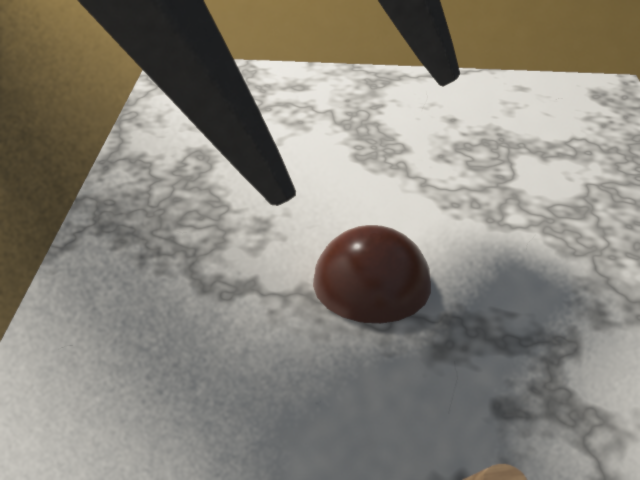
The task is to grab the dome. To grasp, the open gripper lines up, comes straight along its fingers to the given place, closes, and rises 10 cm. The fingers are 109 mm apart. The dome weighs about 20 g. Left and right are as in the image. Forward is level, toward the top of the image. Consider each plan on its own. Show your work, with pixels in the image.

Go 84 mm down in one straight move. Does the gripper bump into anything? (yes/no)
Path of the gripper's tip: [378, 134] to [367, 301]
Height above the table: 69 mm to -15 mm
After 67 mm, a finger hits the table at [431, 212].
Answer: yes

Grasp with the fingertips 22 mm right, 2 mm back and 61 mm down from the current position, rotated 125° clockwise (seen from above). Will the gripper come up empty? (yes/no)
Open fingertips: [373, 196] and [482, 350]
Their height above the table: 8 mm
Way in: clear.
The fingers overlap it by 5 mm from their tips.
They only catch its edge, so the first finger pushes it aside.
Answer: yes

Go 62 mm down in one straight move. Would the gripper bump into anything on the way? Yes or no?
Path of the gripper's tip: [378, 134] to [369, 261]
Height above the table: 69 mm to 7 mm
Nothing is in the way.
Answer: No

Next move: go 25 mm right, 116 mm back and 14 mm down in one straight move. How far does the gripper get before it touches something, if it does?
Path of the gripper's tip: [378, 134] to [486, 383]
Height above the table: 69 mm to 55 mm
Nothing is in the way.
Answer: All the way
